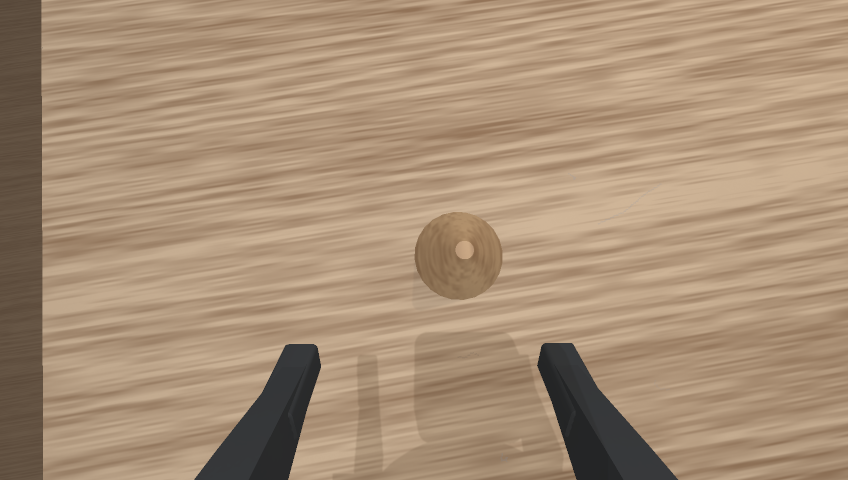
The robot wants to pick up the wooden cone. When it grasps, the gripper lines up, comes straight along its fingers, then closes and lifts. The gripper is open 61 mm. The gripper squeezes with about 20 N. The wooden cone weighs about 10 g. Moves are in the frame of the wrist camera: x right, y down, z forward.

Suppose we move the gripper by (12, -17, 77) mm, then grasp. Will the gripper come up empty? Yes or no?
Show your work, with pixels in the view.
Open fingertips: (391, 270) and (511, 270)
Their height above the table: 8 mm
Way in: clear.
The fingers overlap it by 8 mm from their tips.
They meet a corner or a slope.
That's too steep for friction to hold.
Answer: Yes

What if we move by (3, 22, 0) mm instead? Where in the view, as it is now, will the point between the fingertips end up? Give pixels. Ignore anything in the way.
(439, 434)

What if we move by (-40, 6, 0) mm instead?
(287, 376)
